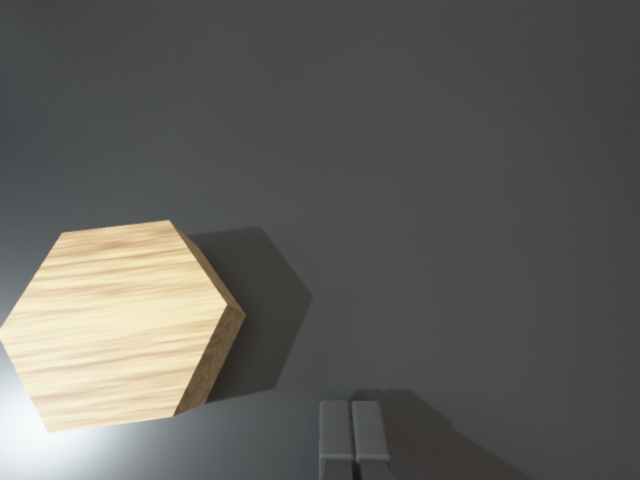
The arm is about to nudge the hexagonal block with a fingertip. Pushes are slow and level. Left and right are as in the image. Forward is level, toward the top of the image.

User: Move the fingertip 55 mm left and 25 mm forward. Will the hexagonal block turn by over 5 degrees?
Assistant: No

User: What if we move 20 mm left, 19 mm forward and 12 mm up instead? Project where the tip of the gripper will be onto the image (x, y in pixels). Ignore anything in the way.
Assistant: (286, 356)

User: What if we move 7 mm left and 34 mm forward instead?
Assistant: (326, 314)

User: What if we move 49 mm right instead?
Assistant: (497, 417)
